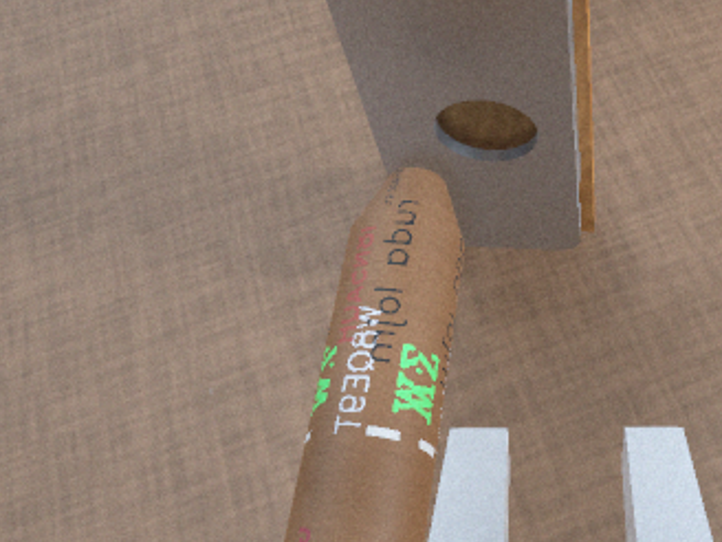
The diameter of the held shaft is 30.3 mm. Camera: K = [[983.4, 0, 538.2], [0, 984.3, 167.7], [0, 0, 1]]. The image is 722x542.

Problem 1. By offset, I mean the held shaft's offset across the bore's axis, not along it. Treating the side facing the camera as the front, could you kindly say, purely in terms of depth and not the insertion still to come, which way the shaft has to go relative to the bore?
Toward the back

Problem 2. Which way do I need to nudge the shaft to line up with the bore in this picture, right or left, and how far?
Right, 17.0 mm

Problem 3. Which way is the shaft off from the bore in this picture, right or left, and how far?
Left, 17.0 mm

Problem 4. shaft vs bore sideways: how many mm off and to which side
17.0 mm, left
